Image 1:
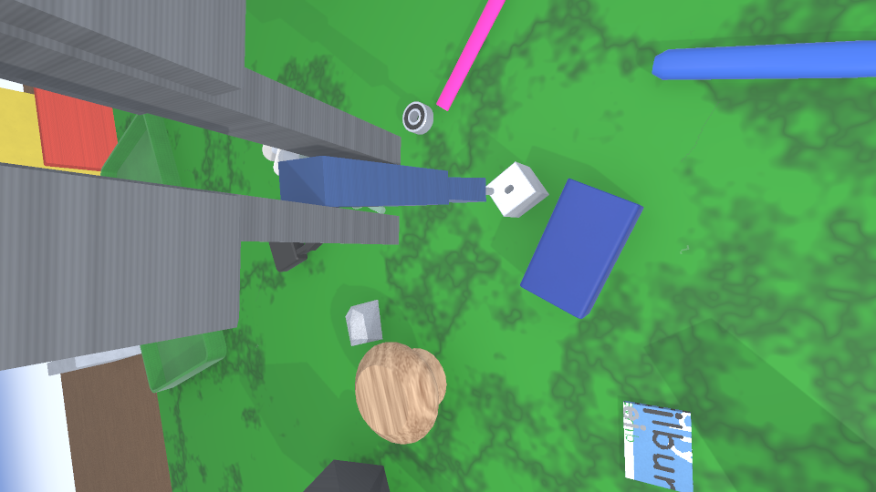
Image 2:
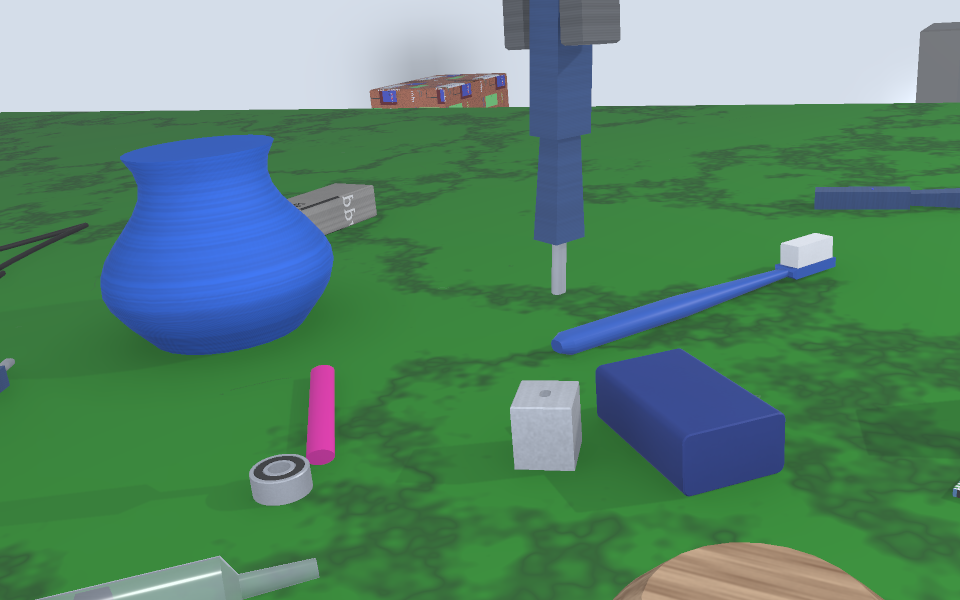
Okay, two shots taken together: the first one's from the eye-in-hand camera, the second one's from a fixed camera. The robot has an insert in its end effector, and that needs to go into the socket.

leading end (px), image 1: [489, 191]
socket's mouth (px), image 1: [509, 189]
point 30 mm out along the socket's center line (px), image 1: [477, 182]
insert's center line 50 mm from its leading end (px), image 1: [412, 188]
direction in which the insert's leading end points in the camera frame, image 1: [0.52, -0.10, 0.85]
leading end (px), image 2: [558, 292]
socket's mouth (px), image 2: [545, 393]
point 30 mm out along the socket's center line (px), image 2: [538, 288]
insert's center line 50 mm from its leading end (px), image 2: [560, 99]
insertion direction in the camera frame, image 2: [0.08, 0.94, 0.32]
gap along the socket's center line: 28.4 mm
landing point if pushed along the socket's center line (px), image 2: [564, 391]
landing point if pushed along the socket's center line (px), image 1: [517, 196]
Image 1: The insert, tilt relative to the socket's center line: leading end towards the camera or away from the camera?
away
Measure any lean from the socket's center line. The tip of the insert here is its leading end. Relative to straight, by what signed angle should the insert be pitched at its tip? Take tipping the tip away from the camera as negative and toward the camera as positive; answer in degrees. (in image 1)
+2°
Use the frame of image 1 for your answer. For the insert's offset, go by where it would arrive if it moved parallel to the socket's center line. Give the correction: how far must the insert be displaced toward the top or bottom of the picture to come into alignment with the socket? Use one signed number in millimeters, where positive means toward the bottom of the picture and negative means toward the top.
-2.4 mm
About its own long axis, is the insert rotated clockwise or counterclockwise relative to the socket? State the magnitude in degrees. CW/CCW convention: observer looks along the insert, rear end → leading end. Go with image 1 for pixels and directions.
clockwise, 35°
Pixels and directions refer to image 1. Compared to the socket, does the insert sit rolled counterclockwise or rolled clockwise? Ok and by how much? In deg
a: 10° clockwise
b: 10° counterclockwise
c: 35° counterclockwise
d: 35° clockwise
d
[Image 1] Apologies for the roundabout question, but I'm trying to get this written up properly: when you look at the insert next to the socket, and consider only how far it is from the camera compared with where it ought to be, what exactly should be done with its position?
Move it farther from the camera
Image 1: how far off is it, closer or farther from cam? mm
closer, 4.7 mm
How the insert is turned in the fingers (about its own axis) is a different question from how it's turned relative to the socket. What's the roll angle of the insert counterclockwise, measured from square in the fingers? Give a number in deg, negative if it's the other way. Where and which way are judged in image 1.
0
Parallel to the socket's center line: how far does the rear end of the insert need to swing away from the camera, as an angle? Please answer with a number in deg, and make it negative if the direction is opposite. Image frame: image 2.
+2
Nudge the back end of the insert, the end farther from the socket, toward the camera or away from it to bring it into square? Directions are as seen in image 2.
Away from it
